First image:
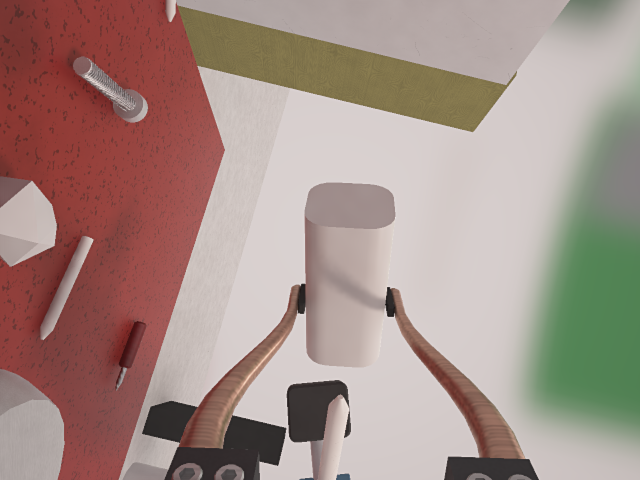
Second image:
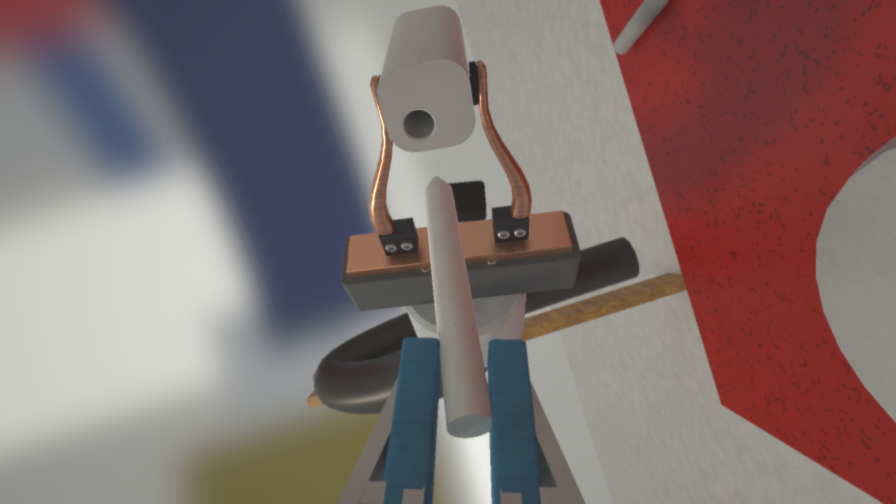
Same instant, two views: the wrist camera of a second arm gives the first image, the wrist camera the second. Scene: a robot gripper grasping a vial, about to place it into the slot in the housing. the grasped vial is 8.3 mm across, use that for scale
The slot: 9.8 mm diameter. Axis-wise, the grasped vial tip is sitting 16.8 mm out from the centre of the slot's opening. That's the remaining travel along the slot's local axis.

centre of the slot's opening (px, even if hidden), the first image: [352, 348]
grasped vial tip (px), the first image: [340, 396]
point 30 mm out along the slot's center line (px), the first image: [349, 397]
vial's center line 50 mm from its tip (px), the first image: [328, 467]
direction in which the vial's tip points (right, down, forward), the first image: [0.09, -0.83, -0.55]
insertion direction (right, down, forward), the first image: [0.02, -0.83, -0.56]
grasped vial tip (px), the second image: [436, 178]
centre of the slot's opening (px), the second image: [419, 125]
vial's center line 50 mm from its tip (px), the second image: [453, 303]
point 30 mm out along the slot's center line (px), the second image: [416, 176]
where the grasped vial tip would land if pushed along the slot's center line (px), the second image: [436, 151]
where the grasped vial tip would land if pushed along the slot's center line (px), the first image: [342, 368]
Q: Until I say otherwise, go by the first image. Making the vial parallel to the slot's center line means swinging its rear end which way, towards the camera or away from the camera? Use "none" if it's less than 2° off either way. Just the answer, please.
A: none
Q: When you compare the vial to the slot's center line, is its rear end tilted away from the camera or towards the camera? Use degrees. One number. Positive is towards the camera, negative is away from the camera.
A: 1
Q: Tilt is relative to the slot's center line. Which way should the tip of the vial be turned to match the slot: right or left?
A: Left
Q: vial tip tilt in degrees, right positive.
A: 4
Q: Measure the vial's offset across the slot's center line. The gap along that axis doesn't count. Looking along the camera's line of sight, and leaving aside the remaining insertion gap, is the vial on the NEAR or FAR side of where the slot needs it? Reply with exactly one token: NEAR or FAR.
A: NEAR
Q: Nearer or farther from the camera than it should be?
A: nearer
